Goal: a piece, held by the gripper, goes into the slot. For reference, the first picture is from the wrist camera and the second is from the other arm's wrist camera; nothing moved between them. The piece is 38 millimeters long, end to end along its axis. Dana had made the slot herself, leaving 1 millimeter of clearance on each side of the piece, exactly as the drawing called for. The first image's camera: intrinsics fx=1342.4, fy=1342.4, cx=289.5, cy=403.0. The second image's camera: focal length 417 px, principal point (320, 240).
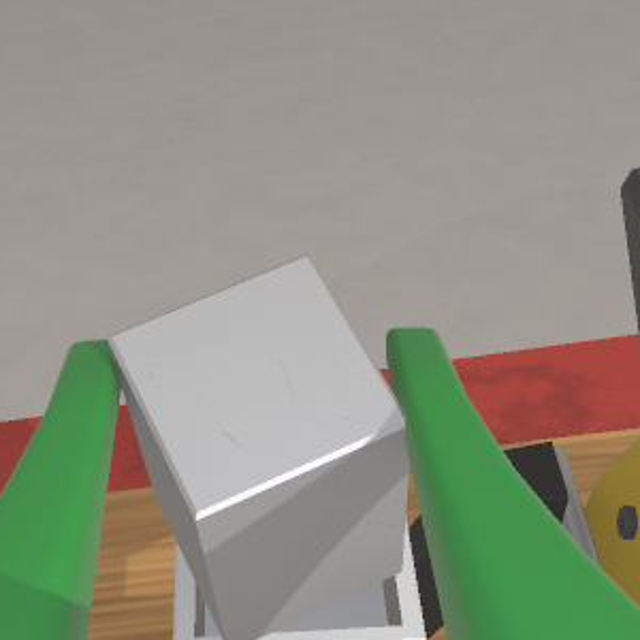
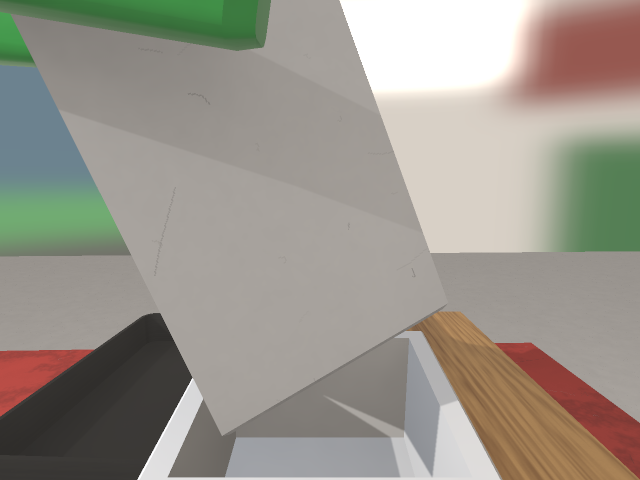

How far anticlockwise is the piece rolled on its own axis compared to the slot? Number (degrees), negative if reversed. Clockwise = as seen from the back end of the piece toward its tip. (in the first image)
22
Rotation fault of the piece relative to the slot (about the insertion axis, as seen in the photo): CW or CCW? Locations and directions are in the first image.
CCW
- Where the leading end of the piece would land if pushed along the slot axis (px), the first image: (278, 567)
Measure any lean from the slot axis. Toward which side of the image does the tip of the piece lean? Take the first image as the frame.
Right
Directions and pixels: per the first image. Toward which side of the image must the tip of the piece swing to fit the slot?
Left
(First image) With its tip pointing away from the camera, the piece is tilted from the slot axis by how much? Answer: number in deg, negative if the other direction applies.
22
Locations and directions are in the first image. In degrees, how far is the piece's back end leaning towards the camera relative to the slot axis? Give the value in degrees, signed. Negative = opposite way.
22
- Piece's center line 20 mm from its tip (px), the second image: (233, 165)
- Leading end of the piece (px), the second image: (306, 334)
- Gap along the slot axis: 6 mm
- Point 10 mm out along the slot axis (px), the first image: (291, 499)
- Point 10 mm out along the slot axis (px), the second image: (319, 304)
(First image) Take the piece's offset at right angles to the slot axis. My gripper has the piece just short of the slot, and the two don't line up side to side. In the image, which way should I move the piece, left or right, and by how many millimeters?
Right, 2 mm
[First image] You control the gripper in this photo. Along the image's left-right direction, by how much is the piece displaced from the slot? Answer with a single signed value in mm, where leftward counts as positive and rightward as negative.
+2 mm
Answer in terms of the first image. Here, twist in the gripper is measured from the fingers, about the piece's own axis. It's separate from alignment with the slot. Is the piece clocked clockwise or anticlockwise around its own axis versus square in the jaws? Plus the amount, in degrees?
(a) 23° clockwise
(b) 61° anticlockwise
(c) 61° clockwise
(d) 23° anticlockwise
d
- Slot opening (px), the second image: (319, 389)
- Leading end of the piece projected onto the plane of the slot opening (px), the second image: (307, 379)
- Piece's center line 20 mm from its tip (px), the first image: (266, 459)
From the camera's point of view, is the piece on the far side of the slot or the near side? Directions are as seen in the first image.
The near side
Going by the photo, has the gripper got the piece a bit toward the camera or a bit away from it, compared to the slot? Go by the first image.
A bit toward the camera, 1 mm.
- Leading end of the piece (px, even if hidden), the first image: (276, 534)
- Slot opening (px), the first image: (293, 557)
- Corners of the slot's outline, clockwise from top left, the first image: (196, 497), (381, 486), (402, 625), (194, 637)
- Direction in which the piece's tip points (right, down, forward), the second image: [0.37, 0.91, 0.18]
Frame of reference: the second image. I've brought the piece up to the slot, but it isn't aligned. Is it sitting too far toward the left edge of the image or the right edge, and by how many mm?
The left edge, 1 mm
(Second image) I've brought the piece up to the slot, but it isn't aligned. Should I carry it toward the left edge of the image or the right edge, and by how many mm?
The right edge, 1 mm
